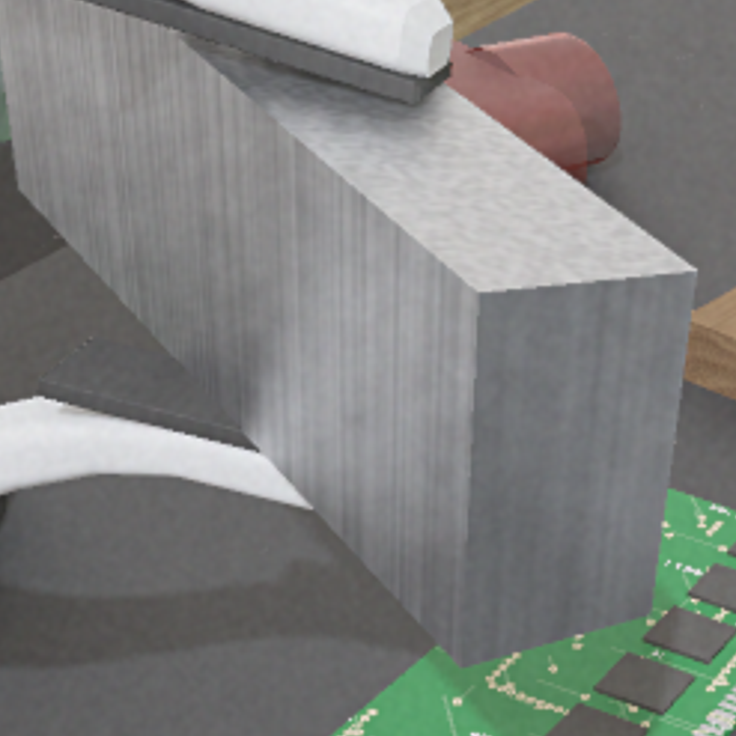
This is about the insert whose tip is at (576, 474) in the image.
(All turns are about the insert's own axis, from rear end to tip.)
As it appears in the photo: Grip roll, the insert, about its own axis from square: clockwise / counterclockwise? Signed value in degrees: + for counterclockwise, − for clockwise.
6
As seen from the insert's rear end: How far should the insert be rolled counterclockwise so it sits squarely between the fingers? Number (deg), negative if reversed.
6
